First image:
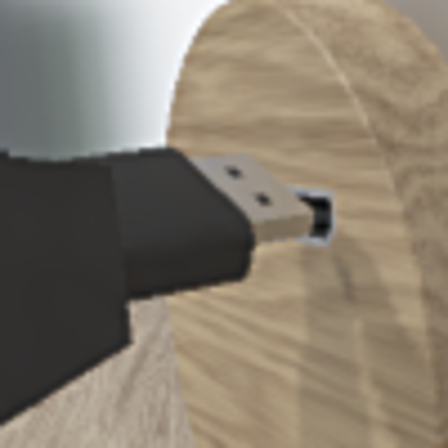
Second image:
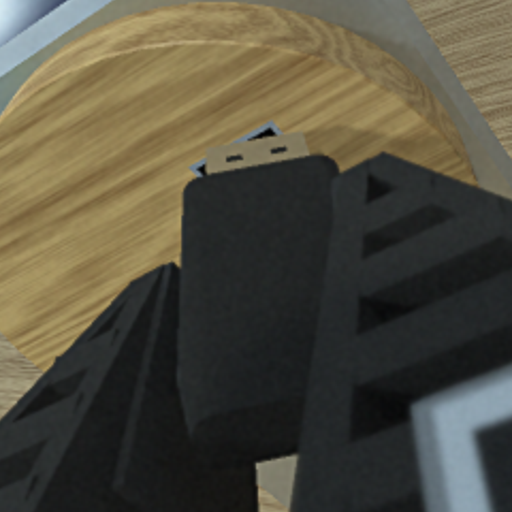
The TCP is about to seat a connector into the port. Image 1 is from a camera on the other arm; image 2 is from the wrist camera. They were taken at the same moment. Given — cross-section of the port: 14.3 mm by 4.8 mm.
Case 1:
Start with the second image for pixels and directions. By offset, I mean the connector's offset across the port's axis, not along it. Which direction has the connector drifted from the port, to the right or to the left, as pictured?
It has drifted to the right.
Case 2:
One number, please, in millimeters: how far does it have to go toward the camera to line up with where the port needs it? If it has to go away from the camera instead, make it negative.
-5.7 mm
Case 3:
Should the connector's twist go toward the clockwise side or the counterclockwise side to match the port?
counterclockwise
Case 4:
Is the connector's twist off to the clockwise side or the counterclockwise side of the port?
clockwise
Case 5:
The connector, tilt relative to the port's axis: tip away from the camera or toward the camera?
away
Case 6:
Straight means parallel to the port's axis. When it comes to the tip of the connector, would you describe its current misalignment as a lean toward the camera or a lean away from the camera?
Away
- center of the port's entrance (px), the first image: (307, 215)
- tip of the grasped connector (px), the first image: (278, 198)
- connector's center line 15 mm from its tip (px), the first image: (157, 218)
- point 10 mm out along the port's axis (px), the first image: (226, 227)
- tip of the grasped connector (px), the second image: (256, 152)
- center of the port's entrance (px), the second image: (241, 158)
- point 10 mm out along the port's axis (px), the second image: (236, 202)
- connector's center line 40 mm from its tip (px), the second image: (294, 384)
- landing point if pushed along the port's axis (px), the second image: (258, 130)
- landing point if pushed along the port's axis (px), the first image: (323, 192)
